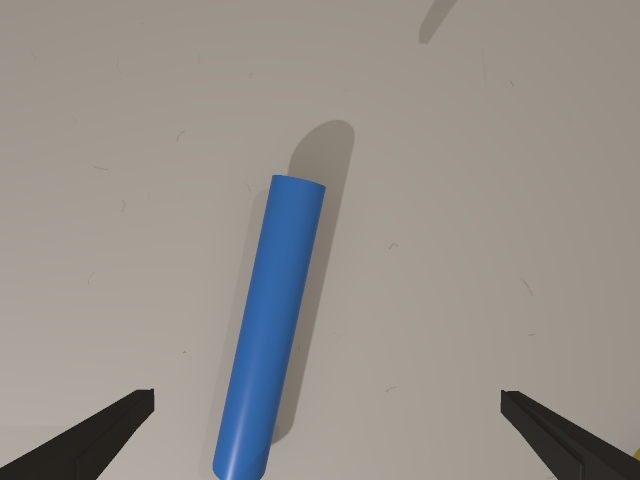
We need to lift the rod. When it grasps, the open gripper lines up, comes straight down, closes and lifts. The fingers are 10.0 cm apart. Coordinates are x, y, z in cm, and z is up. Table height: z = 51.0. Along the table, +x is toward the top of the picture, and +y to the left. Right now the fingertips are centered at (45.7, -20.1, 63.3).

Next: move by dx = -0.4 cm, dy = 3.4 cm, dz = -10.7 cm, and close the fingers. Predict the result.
It's held firmly, and lifts cleanly.

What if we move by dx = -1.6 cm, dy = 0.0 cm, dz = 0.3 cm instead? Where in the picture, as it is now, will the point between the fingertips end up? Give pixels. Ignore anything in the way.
(326, 461)

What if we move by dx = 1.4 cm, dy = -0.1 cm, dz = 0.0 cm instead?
(329, 352)
